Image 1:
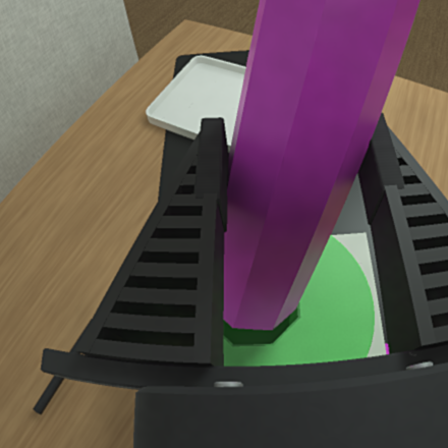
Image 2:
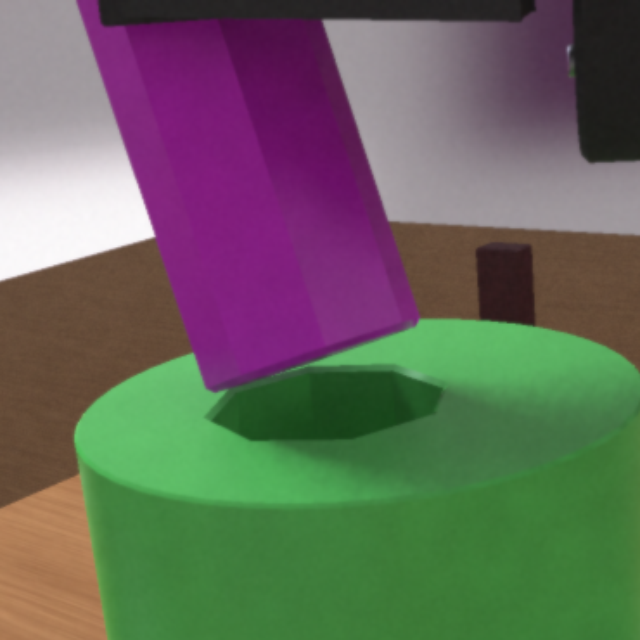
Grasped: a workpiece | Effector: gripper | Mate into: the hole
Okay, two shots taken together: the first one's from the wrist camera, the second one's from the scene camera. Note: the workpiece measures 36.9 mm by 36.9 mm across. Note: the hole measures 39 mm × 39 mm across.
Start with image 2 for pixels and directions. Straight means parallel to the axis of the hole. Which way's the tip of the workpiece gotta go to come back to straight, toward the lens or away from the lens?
Away
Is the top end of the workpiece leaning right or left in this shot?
Left.
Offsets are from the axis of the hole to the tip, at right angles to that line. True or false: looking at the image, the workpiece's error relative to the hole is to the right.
False
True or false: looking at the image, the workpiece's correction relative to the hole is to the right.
True
